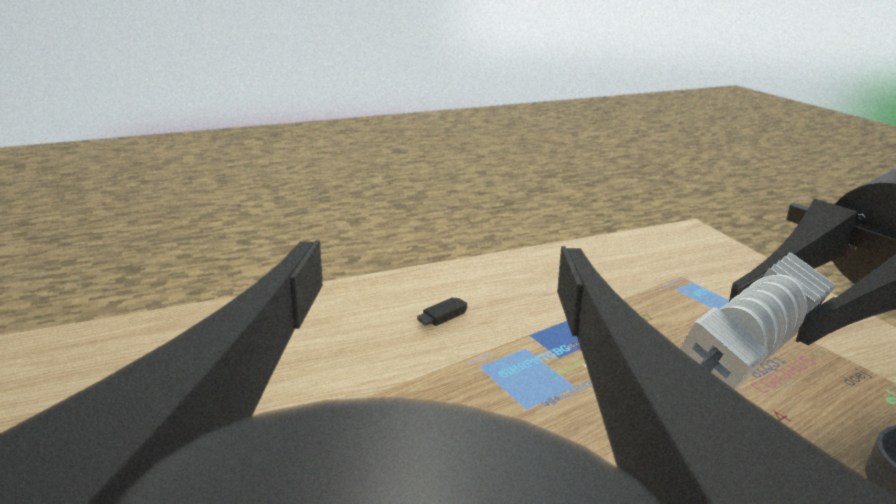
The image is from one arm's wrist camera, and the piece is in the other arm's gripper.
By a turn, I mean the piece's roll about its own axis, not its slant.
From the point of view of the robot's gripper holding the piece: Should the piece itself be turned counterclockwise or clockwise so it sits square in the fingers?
Clockwise
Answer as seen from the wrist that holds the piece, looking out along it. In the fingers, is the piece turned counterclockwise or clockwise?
Counterclockwise
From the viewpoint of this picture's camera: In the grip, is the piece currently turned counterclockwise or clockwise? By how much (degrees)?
Clockwise, 20°
